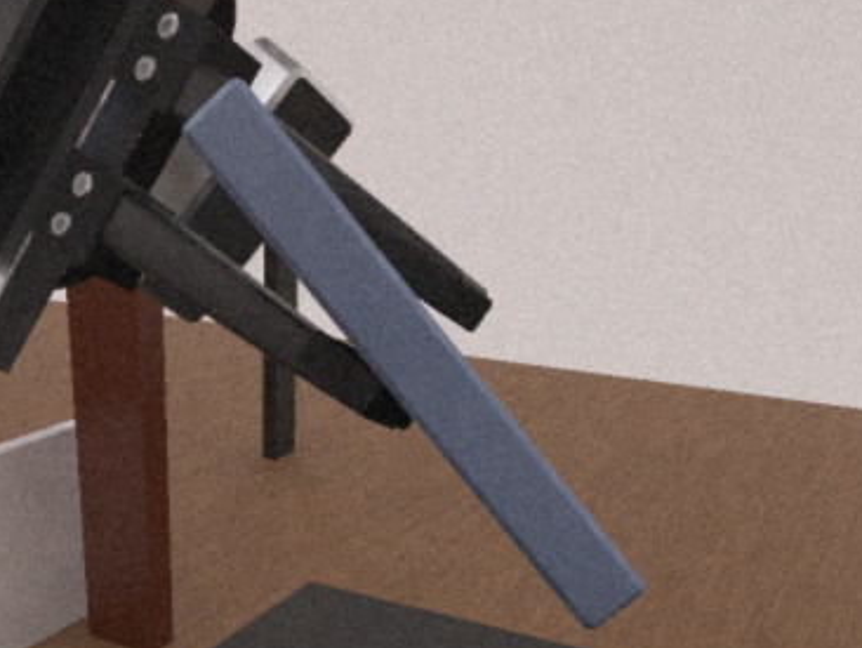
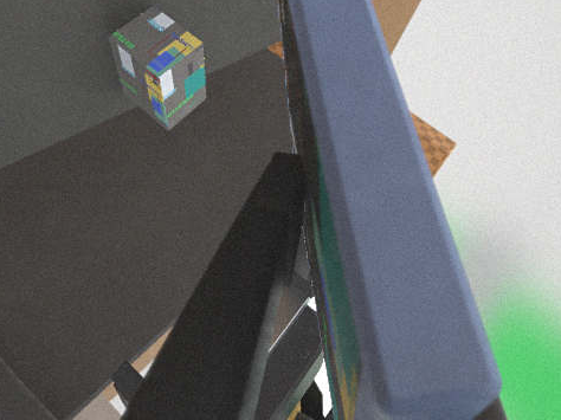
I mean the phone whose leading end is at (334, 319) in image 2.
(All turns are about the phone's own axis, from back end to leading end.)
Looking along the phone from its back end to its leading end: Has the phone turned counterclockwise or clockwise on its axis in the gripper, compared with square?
counterclockwise
